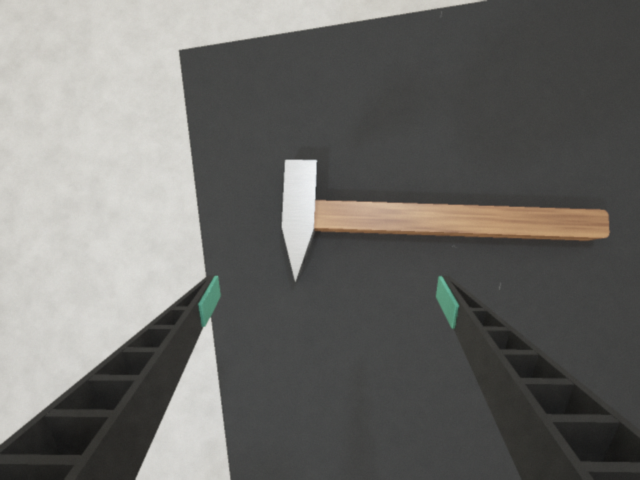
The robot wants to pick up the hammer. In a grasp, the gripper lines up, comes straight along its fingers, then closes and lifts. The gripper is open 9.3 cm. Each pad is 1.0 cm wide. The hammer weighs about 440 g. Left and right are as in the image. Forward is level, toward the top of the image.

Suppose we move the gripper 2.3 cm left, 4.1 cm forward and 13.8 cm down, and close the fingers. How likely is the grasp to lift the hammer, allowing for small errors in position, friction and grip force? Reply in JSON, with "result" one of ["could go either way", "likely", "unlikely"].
{"result": "likely"}

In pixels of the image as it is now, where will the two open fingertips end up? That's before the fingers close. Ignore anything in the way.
[241, 234] and [355, 234]

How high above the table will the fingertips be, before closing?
1.9 cm

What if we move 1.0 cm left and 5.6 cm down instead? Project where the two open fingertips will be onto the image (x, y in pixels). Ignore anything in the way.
[230, 285] and [391, 285]

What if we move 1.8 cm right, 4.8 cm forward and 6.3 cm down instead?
[280, 205] and [433, 205]

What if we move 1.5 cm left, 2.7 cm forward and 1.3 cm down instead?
[198, 228] and [394, 227]

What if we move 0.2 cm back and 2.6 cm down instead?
[234, 290] and [421, 291]
